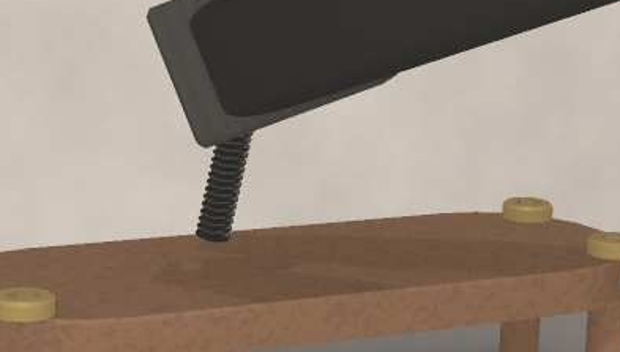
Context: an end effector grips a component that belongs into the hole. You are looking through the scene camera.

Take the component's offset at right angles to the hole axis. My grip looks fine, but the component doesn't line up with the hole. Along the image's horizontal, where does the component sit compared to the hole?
To the right of it.

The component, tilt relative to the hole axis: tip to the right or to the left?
left

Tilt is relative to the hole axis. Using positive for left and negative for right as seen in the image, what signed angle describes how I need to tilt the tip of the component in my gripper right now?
-10°

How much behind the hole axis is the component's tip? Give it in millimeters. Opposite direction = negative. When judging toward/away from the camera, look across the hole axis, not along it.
+2

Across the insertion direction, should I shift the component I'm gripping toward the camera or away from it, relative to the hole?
I should shift it toward the camera.

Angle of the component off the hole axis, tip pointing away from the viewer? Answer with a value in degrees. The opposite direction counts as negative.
+3

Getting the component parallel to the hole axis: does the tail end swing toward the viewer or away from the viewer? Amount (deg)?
away, 3°

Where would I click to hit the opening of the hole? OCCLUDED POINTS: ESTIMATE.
[186, 264]

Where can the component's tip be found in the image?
[212, 237]

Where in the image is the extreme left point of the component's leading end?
[194, 233]

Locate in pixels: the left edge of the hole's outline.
[167, 264]

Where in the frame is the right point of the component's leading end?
[229, 240]

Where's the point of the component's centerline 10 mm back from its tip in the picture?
[231, 152]

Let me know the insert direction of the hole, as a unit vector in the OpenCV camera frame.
[-0.07, 0.98, 0.21]

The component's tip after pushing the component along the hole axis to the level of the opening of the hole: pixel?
[211, 261]
